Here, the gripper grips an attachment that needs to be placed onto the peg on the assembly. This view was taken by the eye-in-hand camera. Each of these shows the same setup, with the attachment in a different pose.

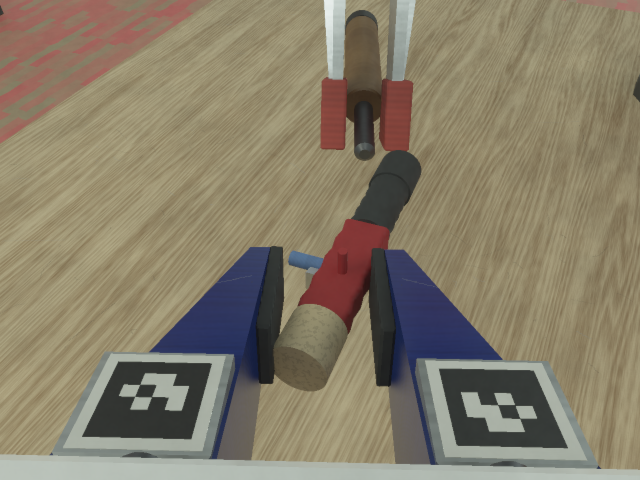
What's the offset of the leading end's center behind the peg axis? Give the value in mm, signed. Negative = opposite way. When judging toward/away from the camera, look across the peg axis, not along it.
-2
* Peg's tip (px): (364, 154)

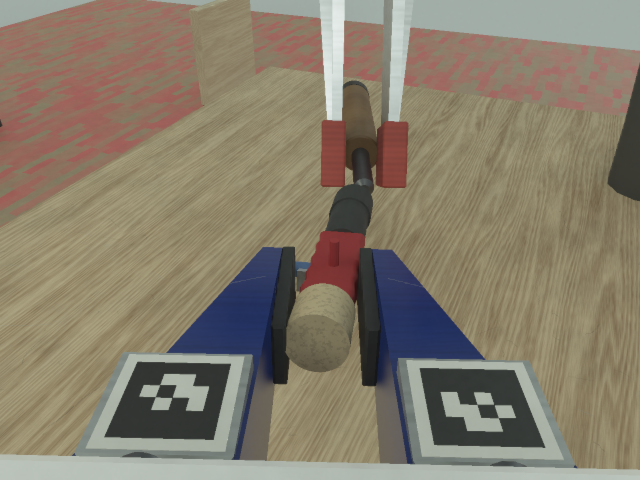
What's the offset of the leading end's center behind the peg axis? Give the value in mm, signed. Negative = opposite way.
0
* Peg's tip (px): (364, 189)

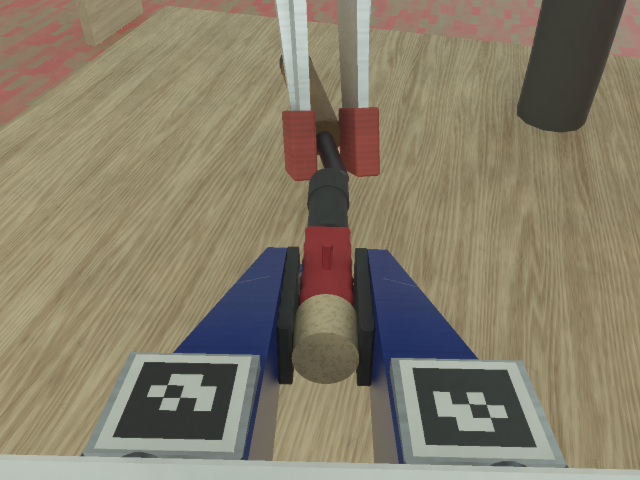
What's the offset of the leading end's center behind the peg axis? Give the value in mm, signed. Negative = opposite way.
-2
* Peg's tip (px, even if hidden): (339, 182)

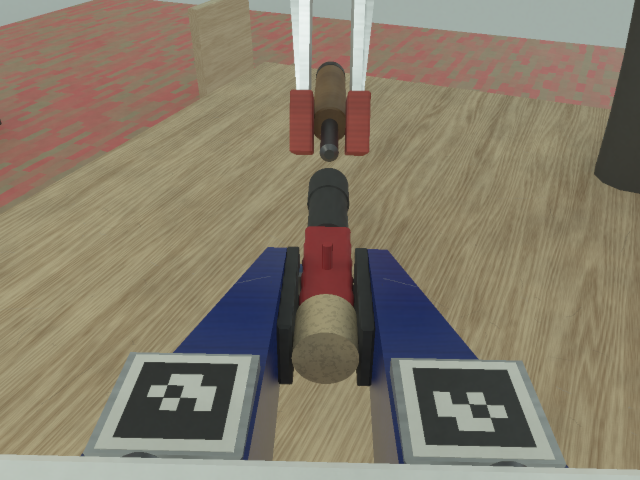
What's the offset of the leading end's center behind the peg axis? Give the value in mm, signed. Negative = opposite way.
0
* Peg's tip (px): (329, 154)

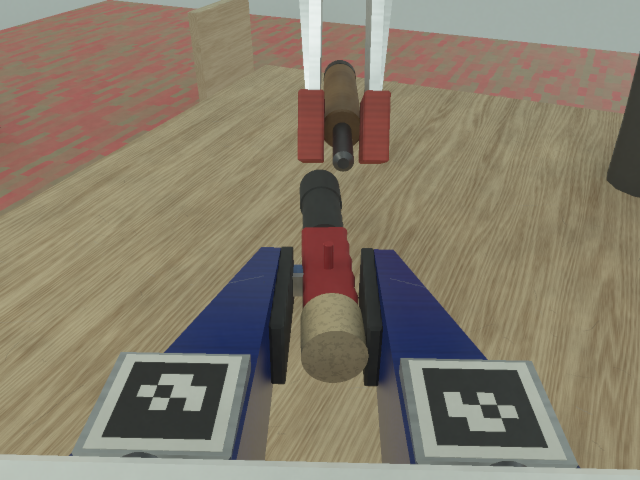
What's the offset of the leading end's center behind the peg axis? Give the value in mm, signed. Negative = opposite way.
6
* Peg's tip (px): (343, 163)

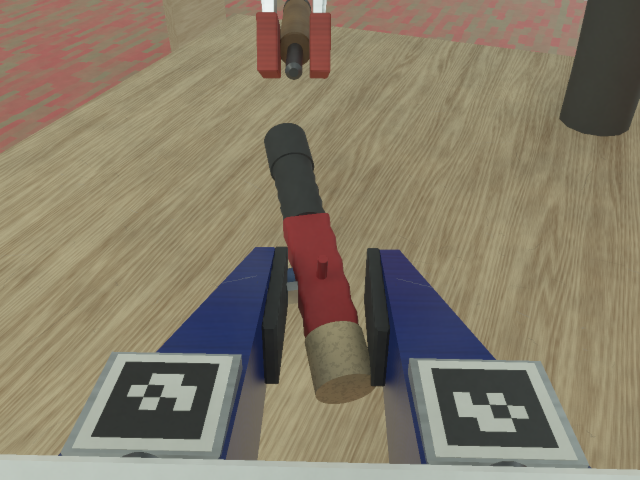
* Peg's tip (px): (293, 72)

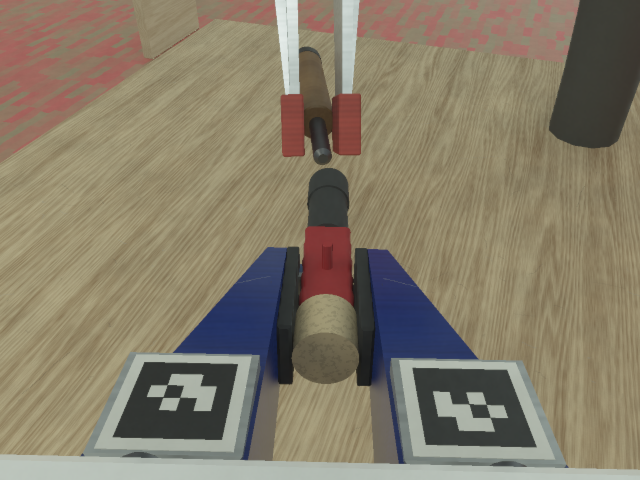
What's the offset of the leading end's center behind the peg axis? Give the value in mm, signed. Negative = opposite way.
-4
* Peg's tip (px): (322, 158)

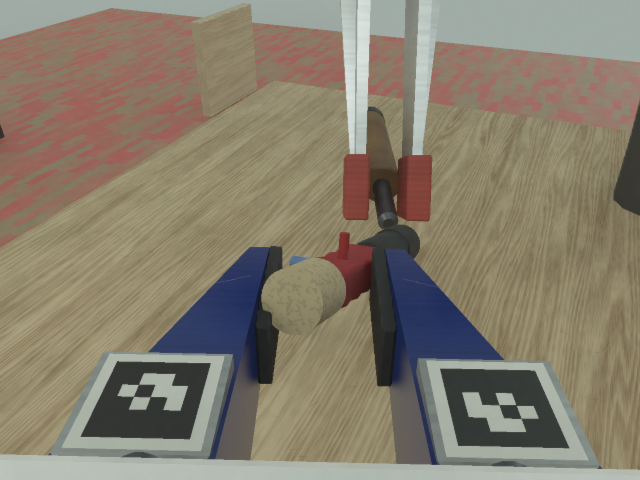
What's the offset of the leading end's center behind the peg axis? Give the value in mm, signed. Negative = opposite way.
2
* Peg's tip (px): (388, 223)
